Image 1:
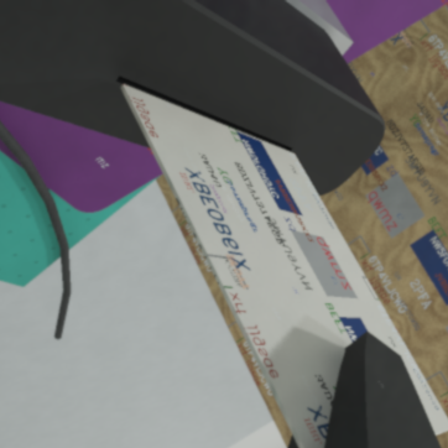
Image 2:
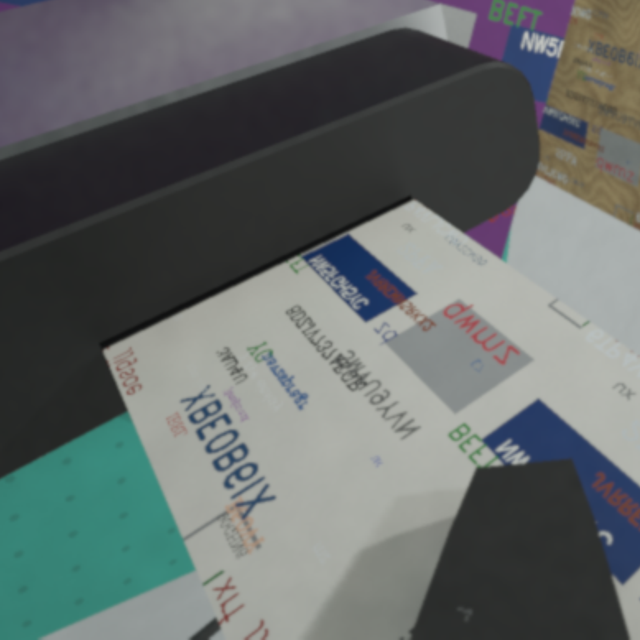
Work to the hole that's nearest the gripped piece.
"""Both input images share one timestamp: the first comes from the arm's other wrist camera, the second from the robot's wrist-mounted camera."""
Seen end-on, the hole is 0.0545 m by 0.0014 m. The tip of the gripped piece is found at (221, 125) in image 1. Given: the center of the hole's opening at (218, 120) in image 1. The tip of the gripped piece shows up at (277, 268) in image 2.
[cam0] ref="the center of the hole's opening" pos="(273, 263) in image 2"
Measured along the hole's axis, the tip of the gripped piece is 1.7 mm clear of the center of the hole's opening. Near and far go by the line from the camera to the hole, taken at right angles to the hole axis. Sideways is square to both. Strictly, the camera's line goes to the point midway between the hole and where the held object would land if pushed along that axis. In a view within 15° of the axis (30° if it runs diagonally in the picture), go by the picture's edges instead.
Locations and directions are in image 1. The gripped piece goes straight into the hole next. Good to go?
Yes. It's lined up and straight, so slide it straight in.
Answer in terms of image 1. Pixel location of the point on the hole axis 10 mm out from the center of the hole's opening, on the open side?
(236, 152)
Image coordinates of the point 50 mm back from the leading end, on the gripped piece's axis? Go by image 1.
(316, 299)
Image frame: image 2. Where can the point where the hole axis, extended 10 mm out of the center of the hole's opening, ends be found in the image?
(297, 289)
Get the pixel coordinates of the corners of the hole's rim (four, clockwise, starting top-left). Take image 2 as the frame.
(104, 340), (406, 196), (408, 202), (108, 347)
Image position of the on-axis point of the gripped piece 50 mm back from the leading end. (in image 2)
(431, 439)
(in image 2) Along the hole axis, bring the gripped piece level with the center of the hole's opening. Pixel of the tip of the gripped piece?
(273, 263)
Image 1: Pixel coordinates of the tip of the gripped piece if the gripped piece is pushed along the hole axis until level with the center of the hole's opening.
(218, 120)
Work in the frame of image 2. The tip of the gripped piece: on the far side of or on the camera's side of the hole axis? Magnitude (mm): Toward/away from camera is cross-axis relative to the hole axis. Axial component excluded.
0.0 mm
